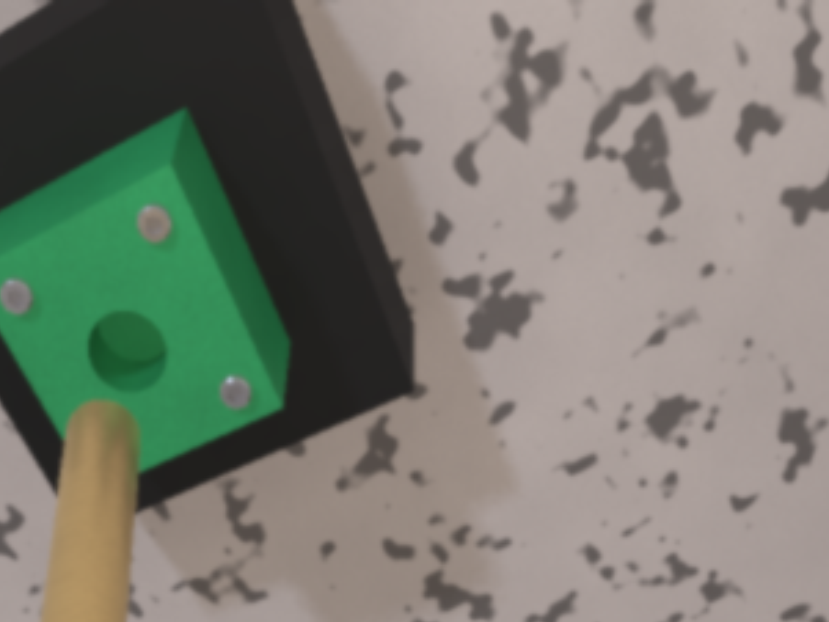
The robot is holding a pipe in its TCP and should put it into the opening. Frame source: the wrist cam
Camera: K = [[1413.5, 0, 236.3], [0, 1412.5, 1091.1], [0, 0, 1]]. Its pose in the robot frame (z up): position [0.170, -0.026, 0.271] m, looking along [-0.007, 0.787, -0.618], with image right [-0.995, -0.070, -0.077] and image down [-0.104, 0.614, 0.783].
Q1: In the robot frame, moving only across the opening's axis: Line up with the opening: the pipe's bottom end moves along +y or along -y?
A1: +y

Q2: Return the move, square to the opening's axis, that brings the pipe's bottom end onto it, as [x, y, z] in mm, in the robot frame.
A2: [0.1, 0.8, 0.0]

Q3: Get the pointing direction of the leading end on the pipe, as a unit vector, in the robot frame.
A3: [0.08, -0.02, -1.00]

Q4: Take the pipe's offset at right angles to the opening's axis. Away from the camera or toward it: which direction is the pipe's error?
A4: Toward the camera.

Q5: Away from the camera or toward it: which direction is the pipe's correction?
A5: Away from the camera.

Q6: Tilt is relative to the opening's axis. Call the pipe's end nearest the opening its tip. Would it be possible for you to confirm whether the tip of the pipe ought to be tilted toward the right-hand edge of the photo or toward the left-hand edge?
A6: It ought to be tilted toward the right-hand edge.

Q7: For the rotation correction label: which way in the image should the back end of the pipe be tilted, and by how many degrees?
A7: Left, 5°

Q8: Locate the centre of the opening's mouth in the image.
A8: [127, 352]

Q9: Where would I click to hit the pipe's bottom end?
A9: [103, 436]

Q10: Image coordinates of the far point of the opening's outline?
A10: [117, 390]

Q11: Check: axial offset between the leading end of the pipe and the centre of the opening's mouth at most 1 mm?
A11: no

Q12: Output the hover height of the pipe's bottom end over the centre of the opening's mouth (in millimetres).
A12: 27.8 mm

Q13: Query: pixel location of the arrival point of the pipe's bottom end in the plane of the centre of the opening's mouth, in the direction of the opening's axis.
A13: [128, 347]

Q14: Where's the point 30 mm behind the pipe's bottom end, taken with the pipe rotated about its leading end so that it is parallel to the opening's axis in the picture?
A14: [72, 552]

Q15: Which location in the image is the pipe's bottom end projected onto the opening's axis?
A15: [102, 442]
